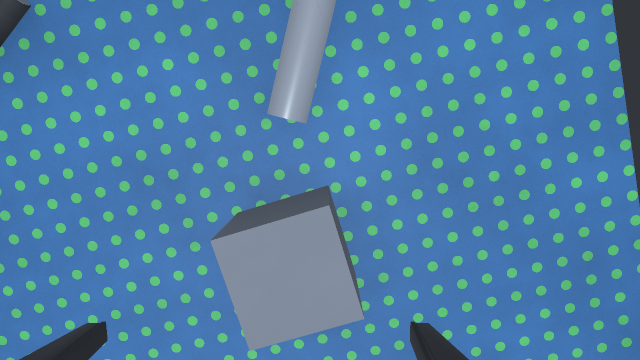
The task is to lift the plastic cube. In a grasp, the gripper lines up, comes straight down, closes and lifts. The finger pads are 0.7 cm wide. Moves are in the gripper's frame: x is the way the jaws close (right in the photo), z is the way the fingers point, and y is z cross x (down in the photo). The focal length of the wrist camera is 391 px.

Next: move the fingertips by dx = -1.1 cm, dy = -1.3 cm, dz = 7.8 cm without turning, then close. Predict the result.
It's held firmly, and lifts cleanly.

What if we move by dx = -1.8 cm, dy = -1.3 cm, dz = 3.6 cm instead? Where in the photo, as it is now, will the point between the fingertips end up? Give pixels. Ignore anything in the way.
(226, 253)
